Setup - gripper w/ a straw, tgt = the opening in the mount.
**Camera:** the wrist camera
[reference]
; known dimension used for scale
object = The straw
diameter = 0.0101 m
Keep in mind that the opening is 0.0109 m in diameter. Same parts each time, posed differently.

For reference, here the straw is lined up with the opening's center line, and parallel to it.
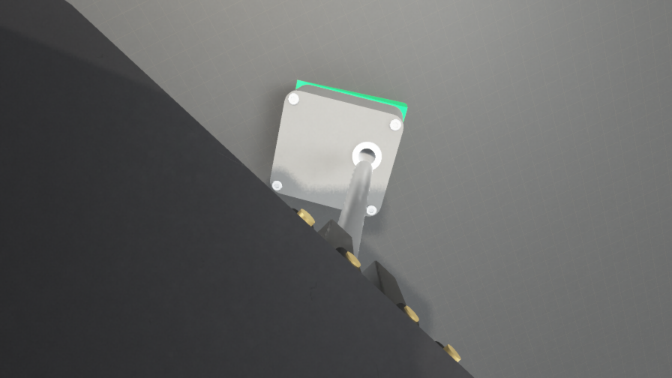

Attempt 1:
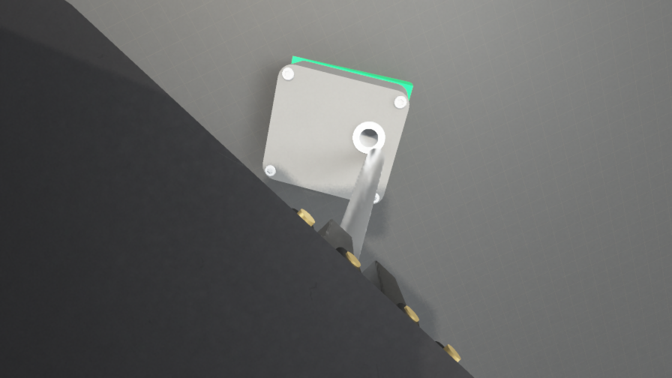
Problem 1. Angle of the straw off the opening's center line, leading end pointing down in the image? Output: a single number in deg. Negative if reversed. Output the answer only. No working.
-4
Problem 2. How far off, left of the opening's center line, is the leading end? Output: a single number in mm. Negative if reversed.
-4.7
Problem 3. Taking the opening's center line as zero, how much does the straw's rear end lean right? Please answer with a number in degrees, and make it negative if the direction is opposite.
-3
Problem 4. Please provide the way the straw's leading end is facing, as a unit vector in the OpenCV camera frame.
[0.19, -0.39, 0.90]
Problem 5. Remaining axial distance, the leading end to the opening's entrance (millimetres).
Unclear when looking along the axis: probably 0 to 17 mm. A side view would help.

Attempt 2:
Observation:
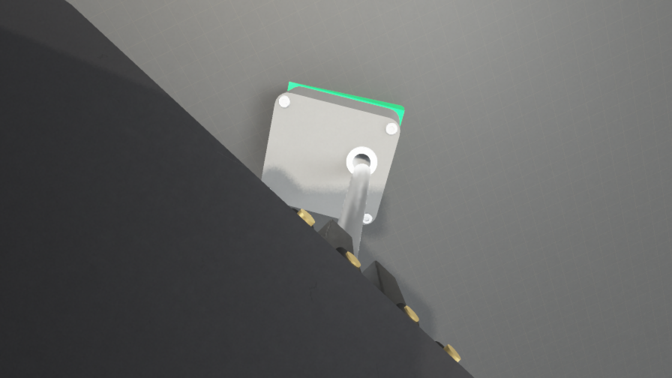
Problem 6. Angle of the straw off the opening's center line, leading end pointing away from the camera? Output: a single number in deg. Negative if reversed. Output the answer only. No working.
1
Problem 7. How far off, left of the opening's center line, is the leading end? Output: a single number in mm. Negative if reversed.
-1.7
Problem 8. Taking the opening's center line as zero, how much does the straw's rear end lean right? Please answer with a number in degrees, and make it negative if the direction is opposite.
0
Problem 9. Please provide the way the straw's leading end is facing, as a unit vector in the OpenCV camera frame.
[0.12, -0.32, 0.94]
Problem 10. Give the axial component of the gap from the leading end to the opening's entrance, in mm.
11.8 mm

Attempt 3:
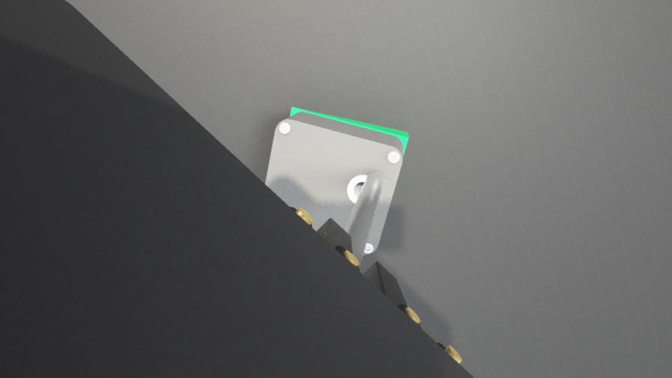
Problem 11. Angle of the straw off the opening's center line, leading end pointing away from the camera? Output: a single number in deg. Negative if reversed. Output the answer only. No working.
-1
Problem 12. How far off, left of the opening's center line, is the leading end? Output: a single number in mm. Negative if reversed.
-4.9
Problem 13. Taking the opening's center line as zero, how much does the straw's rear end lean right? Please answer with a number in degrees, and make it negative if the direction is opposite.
-1
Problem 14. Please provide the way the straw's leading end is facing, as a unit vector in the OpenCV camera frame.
[0.18, -0.30, 0.94]
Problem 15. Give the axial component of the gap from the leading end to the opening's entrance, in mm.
0.3 mm

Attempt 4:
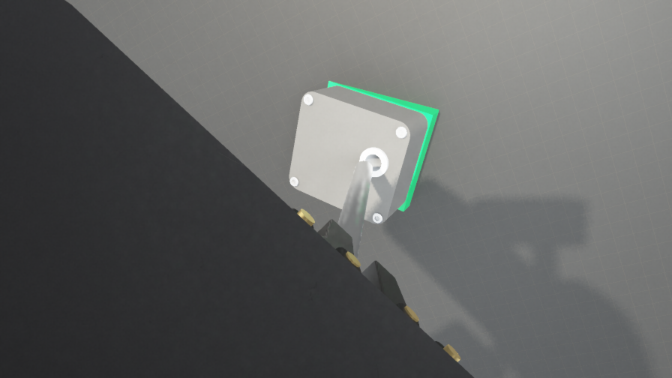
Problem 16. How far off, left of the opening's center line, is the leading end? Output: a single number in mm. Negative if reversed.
-2.6
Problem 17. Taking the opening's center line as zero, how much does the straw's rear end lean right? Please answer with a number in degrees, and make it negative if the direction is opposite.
21
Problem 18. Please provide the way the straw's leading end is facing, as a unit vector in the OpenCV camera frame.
[0.13, -0.34, 0.93]
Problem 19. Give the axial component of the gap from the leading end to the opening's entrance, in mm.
19.0 mm

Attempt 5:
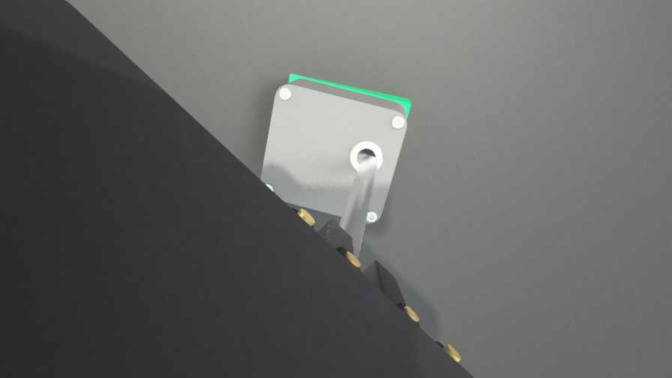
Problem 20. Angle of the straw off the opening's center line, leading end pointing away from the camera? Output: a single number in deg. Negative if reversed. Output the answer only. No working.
-2
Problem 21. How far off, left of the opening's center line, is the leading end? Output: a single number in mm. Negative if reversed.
-2.4
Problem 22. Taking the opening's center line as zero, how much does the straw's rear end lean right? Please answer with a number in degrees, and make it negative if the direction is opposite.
-1
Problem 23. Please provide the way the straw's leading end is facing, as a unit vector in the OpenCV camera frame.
[0.16, -0.36, 0.92]
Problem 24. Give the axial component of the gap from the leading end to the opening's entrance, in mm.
0.8 mm

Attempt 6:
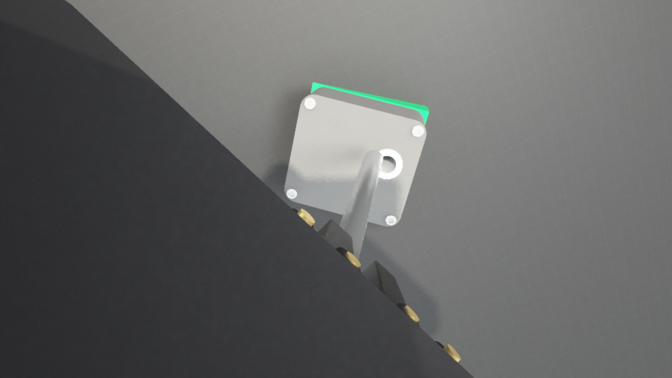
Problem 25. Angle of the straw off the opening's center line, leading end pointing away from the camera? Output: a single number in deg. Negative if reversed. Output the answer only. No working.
-3
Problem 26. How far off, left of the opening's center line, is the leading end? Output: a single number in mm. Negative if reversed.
7.8
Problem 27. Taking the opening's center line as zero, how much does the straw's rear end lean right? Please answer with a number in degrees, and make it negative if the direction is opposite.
-2
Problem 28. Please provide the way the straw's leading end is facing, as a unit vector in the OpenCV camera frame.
[0.18, -0.39, 0.90]
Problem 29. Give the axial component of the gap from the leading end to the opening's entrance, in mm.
12.6 mm

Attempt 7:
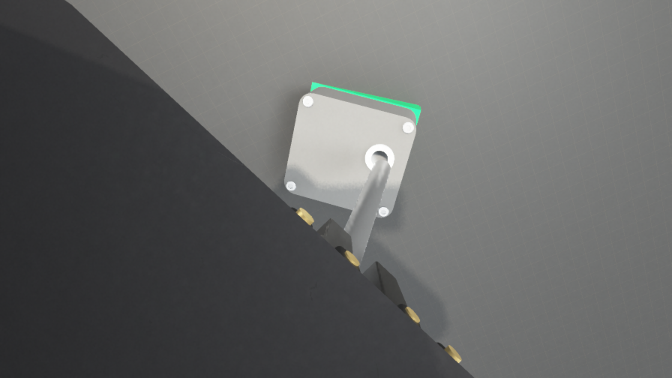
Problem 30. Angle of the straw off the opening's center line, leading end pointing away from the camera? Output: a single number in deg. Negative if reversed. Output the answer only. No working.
-1
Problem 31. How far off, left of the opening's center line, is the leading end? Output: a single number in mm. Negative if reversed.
-2.7
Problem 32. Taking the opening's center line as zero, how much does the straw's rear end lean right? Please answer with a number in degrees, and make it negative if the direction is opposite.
-2
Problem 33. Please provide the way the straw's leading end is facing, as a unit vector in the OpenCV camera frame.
[0.21, -0.34, 0.91]
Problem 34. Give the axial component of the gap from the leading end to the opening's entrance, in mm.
30.2 mm
